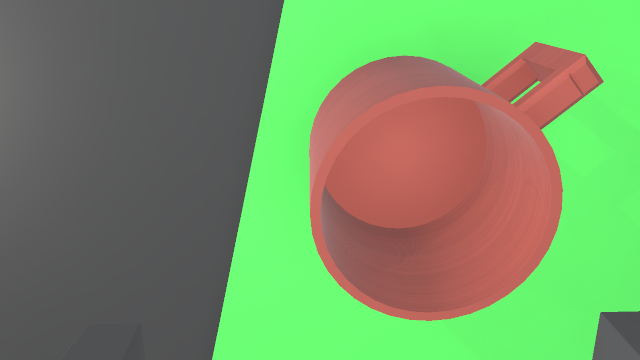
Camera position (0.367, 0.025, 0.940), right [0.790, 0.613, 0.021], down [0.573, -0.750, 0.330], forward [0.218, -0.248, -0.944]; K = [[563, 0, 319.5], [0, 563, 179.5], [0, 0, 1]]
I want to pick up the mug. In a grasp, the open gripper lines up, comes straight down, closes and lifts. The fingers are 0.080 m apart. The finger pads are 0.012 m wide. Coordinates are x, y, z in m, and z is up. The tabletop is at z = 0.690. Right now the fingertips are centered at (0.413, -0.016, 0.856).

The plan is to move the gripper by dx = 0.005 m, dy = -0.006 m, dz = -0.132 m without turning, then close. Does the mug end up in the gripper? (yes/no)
yes

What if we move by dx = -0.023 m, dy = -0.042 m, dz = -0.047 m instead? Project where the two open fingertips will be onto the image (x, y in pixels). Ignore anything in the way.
(33, 305) and (335, 298)
